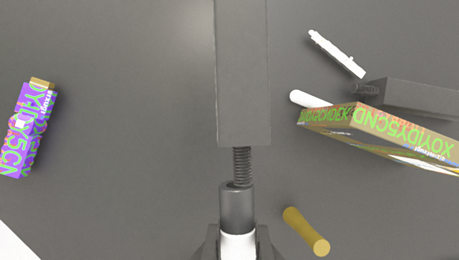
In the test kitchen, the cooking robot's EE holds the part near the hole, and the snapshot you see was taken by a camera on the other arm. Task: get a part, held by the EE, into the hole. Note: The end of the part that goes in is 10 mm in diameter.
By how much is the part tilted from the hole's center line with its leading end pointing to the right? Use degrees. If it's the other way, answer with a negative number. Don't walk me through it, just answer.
0
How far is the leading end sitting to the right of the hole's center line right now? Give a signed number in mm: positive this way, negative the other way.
3.6
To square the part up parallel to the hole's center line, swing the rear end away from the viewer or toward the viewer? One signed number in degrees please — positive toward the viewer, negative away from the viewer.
0
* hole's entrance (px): [236, 184]
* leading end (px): [242, 183]
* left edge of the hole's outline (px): [225, 185]
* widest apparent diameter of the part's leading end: 19 px
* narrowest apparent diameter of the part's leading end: 6 px
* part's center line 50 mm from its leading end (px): [240, 86]
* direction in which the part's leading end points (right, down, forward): [0.03, 1.00, 0.09]
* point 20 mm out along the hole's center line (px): [234, 147]
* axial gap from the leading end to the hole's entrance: 1.1 mm
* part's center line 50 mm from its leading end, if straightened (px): [240, 86]
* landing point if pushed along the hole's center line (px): [242, 186]
